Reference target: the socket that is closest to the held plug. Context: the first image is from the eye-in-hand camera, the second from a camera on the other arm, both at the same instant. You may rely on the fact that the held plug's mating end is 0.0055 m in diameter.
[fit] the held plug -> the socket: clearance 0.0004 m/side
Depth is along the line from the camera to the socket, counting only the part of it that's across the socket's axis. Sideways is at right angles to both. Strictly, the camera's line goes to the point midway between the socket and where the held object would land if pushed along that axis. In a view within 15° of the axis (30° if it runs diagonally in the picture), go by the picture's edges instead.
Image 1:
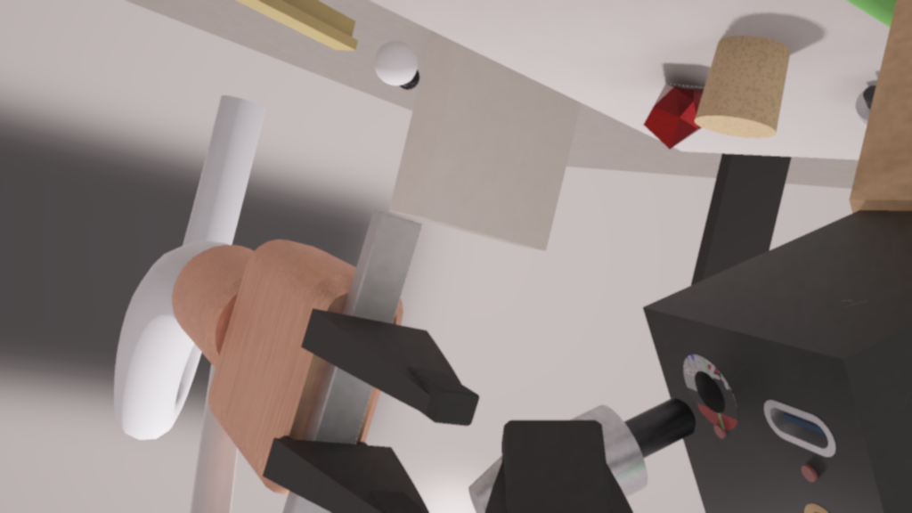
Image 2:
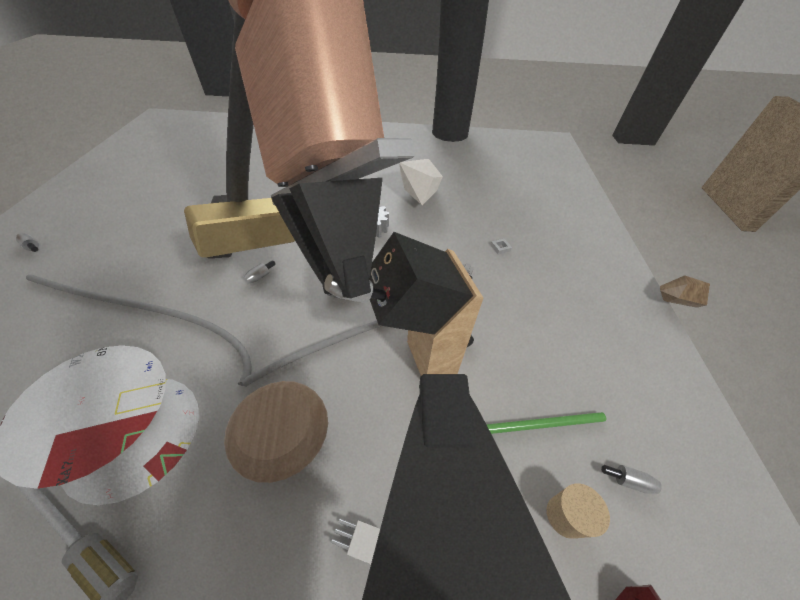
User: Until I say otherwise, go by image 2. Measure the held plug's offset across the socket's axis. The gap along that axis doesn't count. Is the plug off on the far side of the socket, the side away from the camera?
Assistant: No
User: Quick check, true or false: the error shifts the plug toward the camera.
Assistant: True
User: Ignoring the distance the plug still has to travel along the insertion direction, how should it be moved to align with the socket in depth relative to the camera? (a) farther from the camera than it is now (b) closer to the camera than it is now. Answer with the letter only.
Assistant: a
